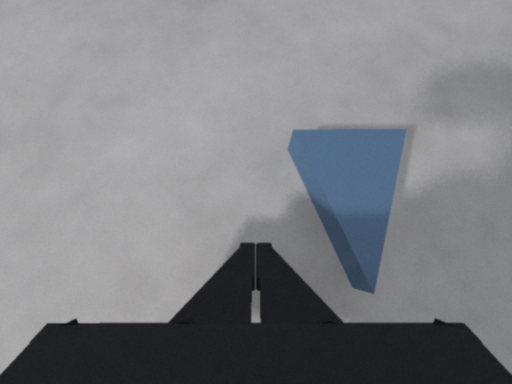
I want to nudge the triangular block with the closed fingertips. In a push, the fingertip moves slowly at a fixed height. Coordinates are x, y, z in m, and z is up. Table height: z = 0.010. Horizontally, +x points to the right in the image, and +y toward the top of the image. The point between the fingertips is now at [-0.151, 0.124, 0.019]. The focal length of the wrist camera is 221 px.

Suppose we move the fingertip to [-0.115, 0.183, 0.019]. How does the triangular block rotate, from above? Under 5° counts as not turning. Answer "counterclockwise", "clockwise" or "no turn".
clockwise
